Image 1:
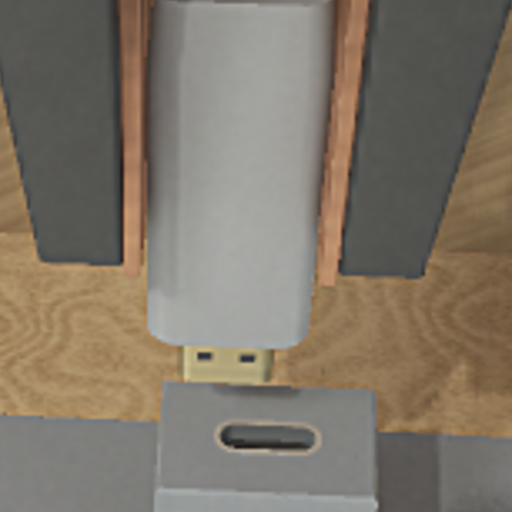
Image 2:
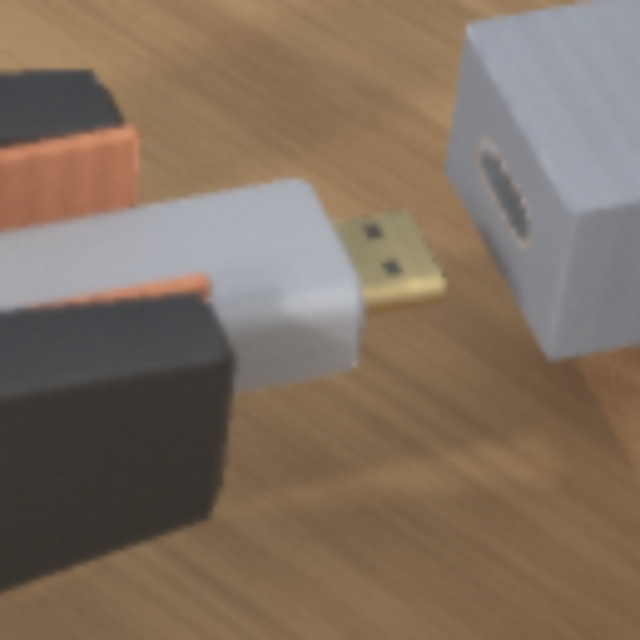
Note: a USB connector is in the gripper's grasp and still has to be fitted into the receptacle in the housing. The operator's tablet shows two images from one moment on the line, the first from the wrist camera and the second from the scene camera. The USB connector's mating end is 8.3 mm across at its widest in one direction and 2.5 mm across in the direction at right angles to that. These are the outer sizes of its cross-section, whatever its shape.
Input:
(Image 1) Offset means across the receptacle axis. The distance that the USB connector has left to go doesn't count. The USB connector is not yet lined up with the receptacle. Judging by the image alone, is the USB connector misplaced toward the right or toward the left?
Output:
Toward the left

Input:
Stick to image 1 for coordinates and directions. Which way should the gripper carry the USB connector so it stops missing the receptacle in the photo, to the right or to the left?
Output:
It should carry it to the right.

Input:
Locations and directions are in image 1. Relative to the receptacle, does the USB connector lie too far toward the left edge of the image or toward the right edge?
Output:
It lies too far toward the left edge.
